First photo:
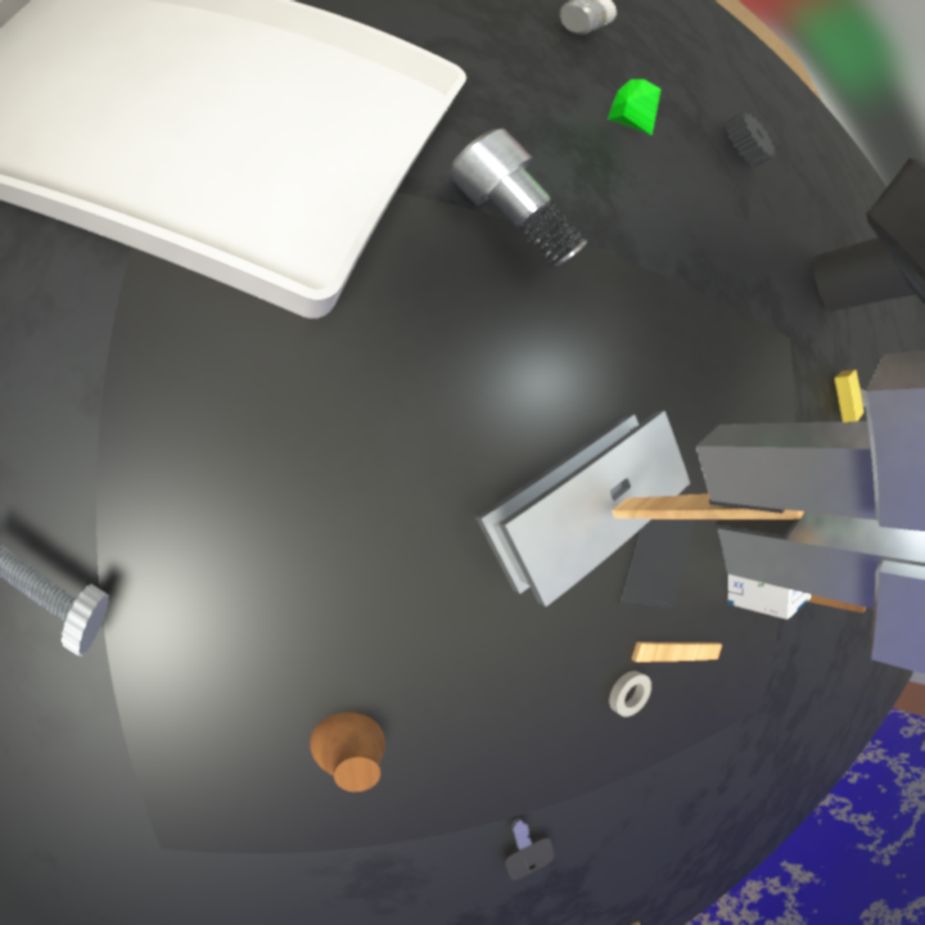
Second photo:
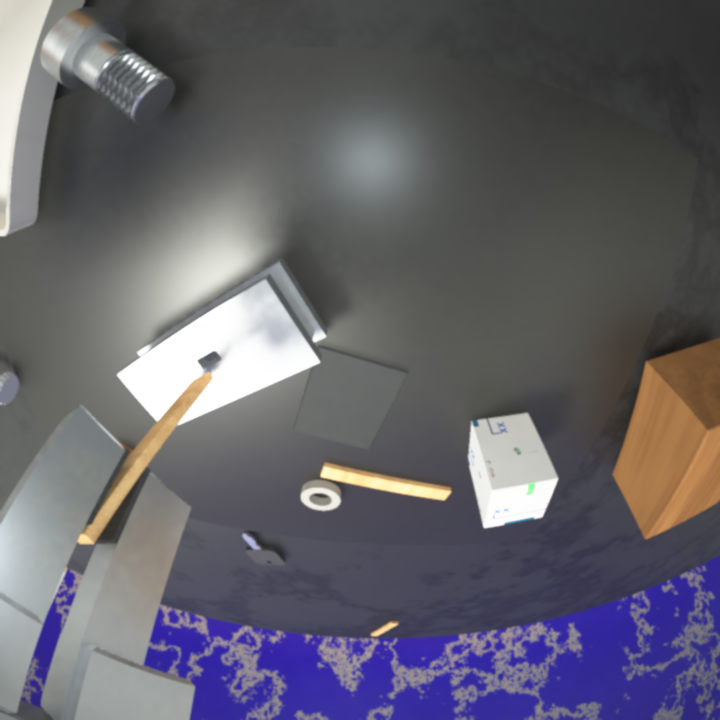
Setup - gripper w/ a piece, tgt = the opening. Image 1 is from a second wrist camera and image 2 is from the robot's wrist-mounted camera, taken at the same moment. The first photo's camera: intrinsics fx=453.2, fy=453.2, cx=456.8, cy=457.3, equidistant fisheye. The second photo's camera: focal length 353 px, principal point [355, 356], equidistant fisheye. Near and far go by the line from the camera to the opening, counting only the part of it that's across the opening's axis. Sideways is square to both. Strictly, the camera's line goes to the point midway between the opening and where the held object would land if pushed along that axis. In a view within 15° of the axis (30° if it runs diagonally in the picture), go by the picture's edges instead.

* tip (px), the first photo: [621, 507]
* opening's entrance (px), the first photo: [620, 489]
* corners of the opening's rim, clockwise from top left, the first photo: [609, 491], [627, 476], [631, 487], [613, 502]
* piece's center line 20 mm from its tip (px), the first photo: [668, 507]
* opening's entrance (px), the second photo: [208, 359]
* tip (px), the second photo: [203, 379]
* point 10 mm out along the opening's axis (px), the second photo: [195, 378]
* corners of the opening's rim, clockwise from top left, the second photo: [195, 360], [215, 349], [222, 359], [203, 369]
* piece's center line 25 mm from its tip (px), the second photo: [162, 428]
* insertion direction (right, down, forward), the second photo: [0.04, -0.53, 0.85]
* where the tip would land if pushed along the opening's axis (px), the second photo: [206, 374]
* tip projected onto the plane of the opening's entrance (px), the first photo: [615, 507]

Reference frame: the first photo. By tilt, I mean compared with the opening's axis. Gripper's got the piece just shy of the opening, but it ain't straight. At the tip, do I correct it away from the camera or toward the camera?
Toward

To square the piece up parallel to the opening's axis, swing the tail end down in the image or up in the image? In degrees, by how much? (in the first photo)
5° down

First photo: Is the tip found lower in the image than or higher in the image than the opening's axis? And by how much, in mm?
5.6 mm lower

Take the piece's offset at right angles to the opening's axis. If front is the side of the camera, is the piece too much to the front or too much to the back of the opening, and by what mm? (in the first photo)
Too much to the front, 1.4 mm.

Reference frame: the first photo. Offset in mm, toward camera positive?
1.4 mm
